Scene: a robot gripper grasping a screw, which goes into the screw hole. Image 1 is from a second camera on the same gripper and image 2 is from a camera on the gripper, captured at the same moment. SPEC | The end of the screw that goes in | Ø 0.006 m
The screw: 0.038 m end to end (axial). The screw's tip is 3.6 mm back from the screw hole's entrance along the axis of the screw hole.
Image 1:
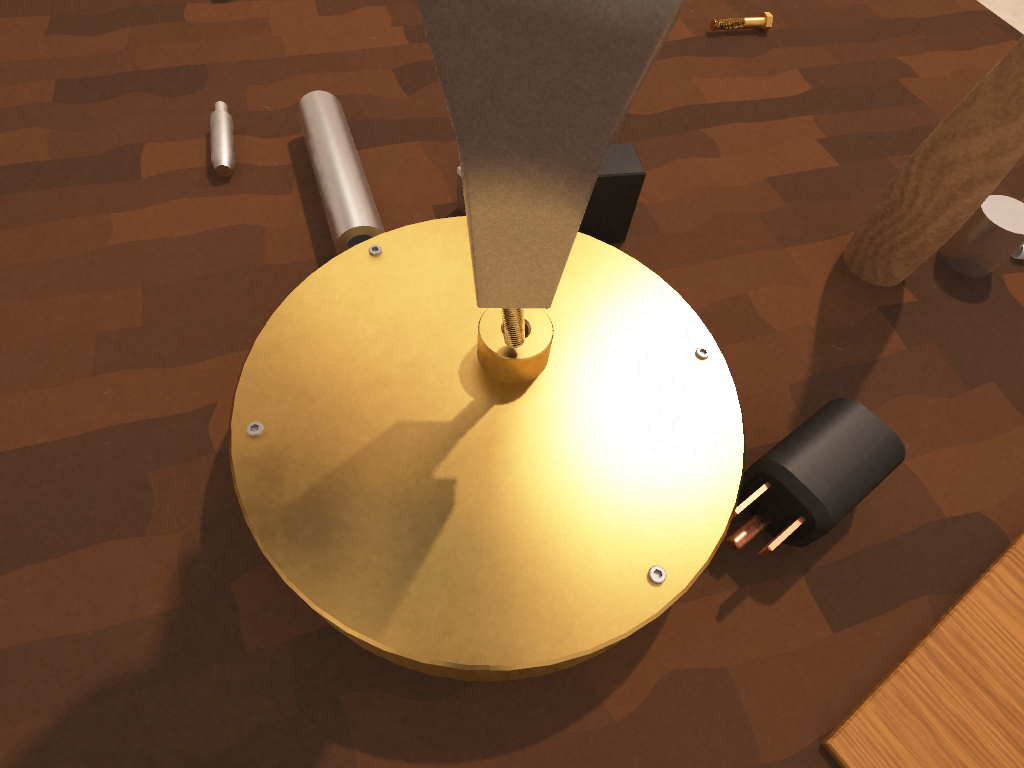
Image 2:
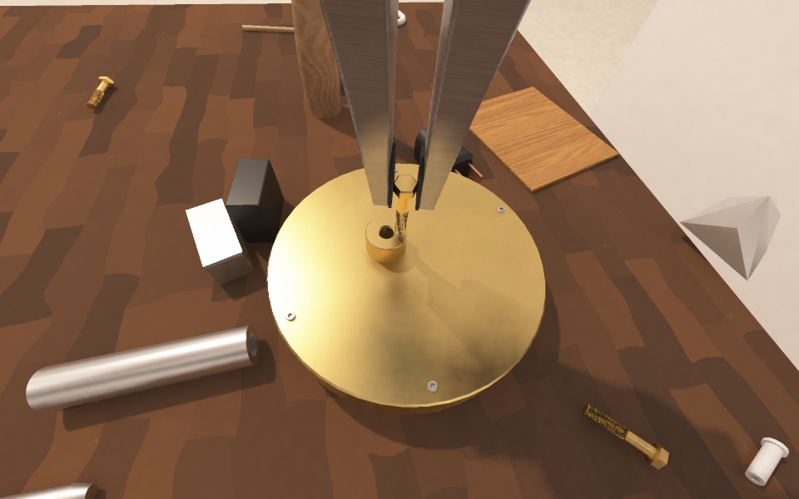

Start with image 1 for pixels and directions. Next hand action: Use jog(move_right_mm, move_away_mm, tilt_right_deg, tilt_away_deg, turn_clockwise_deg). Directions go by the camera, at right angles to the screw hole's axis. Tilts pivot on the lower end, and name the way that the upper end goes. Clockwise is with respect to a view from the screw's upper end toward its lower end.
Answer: jog(0.1, 7.0, 6, 2, 0)

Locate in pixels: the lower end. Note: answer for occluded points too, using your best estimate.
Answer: (514, 339)

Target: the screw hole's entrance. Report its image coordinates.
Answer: (516, 328)

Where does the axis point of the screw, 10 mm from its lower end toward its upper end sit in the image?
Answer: (513, 318)

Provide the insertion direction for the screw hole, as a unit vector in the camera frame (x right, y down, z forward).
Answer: [-0.07, 0.53, 0.85]

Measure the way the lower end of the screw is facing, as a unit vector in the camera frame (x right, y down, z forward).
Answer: [0.04, 0.50, 0.86]

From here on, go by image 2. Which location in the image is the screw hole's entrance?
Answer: (386, 232)

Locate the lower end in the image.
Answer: (399, 230)

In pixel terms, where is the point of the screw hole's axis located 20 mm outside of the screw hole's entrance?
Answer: (387, 206)

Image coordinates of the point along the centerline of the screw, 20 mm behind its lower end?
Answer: (402, 208)

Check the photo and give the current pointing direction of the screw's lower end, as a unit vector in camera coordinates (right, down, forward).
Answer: [-0.08, 0.44, 0.90]

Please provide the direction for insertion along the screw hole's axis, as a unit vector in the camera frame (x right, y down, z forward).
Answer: [-0.06, 0.53, 0.84]

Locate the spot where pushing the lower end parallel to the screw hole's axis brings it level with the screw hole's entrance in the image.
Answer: (399, 234)

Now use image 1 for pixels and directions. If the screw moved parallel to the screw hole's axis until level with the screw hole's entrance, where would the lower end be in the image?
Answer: (513, 347)

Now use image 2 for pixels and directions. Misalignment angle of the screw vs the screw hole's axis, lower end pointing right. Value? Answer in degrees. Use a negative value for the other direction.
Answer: -1

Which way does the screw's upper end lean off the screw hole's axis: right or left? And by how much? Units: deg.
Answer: 1° right

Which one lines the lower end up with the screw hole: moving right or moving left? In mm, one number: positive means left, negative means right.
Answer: 6.8

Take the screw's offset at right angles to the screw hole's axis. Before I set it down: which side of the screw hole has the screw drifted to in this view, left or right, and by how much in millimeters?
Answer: Right, 6.8 millimeters
